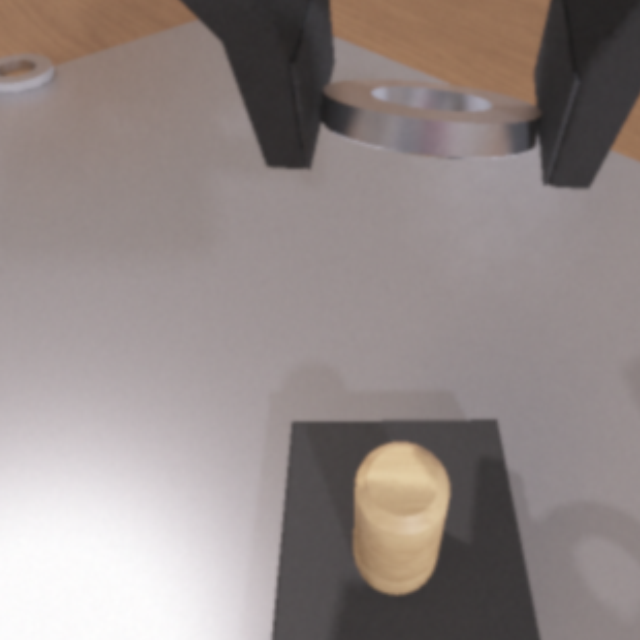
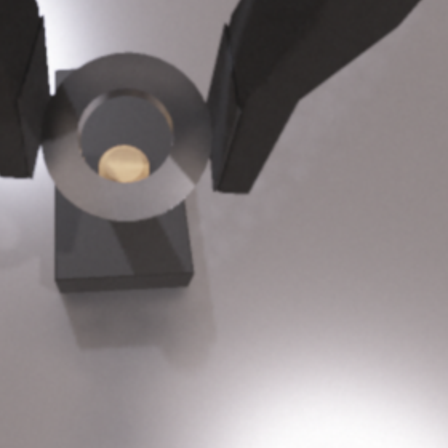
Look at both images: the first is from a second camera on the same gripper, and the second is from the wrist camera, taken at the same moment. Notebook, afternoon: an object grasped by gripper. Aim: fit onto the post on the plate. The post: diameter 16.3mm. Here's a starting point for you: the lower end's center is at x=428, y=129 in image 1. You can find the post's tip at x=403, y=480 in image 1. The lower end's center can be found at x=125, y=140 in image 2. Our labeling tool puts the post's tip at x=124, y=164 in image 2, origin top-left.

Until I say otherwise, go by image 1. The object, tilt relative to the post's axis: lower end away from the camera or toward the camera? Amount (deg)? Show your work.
If it were straight, the object would be seen about 58° from end-on
It's seen about 78° from end-on
Its rear end leans 78 - 58 = 20° away from the camera, so its lower end points toward the camera
=> Toward, 20°

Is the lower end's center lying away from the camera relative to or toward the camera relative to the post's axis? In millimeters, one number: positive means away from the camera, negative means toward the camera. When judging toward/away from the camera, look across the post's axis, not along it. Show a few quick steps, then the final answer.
Image 1: lower end at x=428, y=129, post at x=403, y=480
Image 2: lower end at x=125, y=140, post at x=124, y=164
Let g be the gap along the axis, d the offset away from image 1's camera, and s the offset to the right in image 1
s ≈ -1.8 mm
In image 1 it looks 48.0 mm out along the axis: 0.47 g + 0.88 d + 0.01 s = 48.0
In image 2 it looks 4.7 mm out along the axis: 0.48 g - 0.87 d + 0.06 s = 4.7
Solving: g = 55.3 mm, d = 25.0 mm
=> 25.0

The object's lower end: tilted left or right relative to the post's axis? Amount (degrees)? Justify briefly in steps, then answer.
Lower end at x=428, y=129
10 mm back along its center line: x=436, y=62
If it were straight, that would be at x=434, y=69
The difference has a component of 1.1 px right
At about 6.97 px/mm, that's 1.1 / 6.97 = 0.2 mm
Its rear end leans asin(0.2 / 10) = 1° that way, so its lower end points left
=> Left, 1°
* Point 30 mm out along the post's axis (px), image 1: x=415, y=372
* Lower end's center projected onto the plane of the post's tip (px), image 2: x=123, y=237
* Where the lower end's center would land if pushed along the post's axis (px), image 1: x=405, y=360
